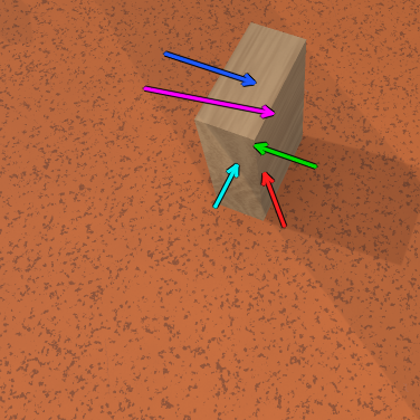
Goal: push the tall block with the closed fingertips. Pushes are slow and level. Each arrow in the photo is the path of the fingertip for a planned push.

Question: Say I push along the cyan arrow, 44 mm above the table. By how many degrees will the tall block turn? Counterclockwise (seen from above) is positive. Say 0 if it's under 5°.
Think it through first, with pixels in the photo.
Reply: The push goes from [215, 206] to [236, 165].
In the photo, it goes mostly up.
The center of mass is at [257, 130].
The push's line passes through the center of mass.
Pushing up, through the center of mass, slides it with almost no turn.
Answer: 0
